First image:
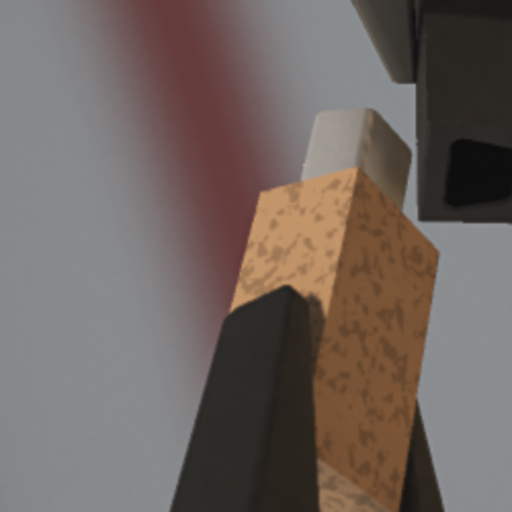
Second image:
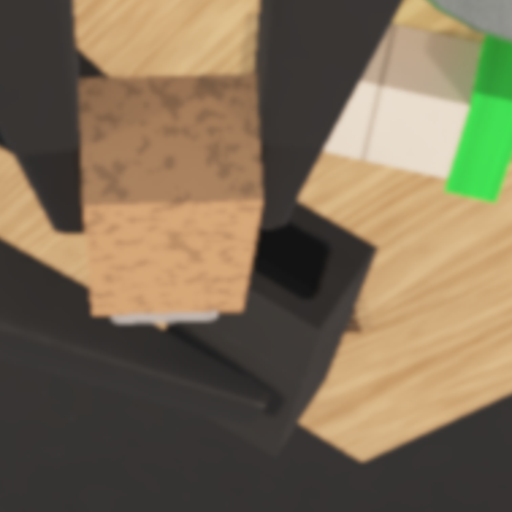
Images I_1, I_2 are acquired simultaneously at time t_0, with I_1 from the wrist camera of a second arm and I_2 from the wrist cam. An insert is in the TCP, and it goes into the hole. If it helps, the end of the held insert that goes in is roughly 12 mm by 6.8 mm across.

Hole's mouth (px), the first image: (482, 177)
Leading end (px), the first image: (369, 137)
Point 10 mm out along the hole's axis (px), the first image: (485, 247)
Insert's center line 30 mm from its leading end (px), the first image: (320, 376)
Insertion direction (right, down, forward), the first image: [-0.03, -0.84, 0.54]
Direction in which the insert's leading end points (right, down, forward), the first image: [0.13, -0.84, 0.52]
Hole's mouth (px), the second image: (279, 248)
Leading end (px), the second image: (163, 294)
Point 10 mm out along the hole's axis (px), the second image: (292, 203)
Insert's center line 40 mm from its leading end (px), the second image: (169, 147)
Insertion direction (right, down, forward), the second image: [-0.10, 0.34, 0.94]
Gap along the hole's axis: 0.9 mm
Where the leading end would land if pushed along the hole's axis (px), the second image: (163, 298)
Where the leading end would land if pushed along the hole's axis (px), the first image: (369, 130)
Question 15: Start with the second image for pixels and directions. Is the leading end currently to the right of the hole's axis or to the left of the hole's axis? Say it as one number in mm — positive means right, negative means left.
-11.8
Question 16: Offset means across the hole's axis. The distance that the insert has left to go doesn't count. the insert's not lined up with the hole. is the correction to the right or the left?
to the right
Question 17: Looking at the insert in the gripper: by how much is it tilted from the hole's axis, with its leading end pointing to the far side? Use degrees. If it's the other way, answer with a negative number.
+9
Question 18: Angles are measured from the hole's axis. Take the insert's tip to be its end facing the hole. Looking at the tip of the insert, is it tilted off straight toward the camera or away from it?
Away
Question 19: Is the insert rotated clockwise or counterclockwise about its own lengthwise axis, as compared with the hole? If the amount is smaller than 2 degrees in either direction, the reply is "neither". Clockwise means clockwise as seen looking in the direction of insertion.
Counterclockwise
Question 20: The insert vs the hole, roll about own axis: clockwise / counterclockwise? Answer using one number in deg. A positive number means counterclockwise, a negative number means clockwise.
+35
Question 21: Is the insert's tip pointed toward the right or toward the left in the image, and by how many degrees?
Toward the right, 2°
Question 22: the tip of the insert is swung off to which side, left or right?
right
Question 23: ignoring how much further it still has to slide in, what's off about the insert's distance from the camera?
it's too close
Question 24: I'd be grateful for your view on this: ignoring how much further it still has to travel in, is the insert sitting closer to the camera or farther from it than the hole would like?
closer
